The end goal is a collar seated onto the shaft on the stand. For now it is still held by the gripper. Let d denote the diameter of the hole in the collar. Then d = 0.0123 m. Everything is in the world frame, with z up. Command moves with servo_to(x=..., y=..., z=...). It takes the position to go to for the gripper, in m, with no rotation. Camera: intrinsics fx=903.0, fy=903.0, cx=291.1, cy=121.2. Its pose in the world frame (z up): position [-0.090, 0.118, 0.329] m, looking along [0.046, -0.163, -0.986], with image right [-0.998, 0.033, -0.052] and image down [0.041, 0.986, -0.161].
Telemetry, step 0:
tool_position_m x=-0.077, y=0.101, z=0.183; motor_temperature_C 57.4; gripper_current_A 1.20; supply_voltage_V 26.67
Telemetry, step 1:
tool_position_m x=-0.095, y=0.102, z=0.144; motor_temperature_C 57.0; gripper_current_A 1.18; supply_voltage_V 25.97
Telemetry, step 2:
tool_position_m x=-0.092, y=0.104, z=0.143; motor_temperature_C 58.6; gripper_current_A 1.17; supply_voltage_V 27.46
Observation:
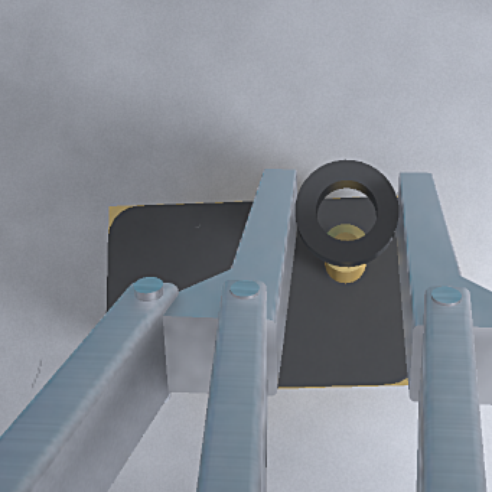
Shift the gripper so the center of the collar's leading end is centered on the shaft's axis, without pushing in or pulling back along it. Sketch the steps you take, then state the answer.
Now at x=-0.092, y=0.104, z=0.143
Move by x=0.000, y=0.006, z=0.000
x: -0.092 + 0.000 = -0.092
y: 0.104 + 0.006 = 0.110
z: 0.143 + 0.000 = 0.143
Final answer: servo_to(x=-0.092, y=0.110, z=0.143)
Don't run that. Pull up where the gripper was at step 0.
x=-0.077, y=0.101, z=0.183
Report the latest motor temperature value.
58.6 C
